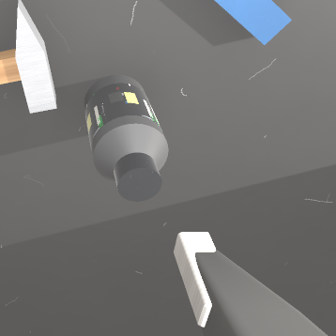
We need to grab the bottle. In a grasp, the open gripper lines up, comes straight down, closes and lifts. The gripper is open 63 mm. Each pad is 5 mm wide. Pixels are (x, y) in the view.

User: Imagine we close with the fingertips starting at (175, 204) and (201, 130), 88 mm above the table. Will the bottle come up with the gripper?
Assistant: No
